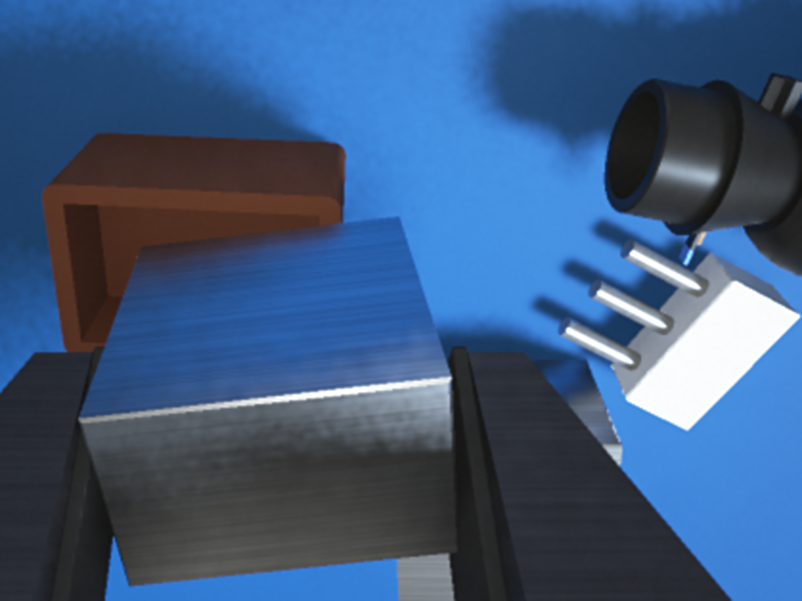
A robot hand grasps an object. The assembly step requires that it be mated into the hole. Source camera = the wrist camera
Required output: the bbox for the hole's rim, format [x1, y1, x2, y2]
[62, 203, 319, 356]
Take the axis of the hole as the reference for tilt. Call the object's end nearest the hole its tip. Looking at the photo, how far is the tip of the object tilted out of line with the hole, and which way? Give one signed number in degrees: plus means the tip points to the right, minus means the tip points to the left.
-5°
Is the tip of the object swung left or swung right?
It's swung left.
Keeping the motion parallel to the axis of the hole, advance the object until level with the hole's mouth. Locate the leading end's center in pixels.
(282, 289)
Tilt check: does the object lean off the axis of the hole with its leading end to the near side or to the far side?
far side
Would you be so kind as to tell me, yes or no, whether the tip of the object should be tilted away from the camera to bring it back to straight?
No
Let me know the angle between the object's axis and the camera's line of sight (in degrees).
31 degrees
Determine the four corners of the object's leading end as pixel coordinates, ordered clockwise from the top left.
(141, 245), (398, 215), (409, 353), (172, 379)
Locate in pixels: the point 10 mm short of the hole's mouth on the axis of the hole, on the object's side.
(177, 322)
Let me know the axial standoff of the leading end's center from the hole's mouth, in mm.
3.0 mm
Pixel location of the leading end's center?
(280, 301)
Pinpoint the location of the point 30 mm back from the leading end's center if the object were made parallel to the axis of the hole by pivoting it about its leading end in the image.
(248, 461)
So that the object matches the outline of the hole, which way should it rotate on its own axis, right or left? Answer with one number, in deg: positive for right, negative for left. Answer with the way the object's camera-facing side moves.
8
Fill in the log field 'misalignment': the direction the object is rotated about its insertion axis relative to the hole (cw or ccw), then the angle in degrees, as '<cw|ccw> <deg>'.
ccw 8
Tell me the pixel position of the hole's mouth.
(193, 282)
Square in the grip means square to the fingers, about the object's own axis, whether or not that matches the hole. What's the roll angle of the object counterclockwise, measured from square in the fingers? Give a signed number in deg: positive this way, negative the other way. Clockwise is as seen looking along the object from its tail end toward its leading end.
8
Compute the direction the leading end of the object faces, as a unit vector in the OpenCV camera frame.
[-0.02, -0.42, 0.91]
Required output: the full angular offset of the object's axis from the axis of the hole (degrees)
6 degrees
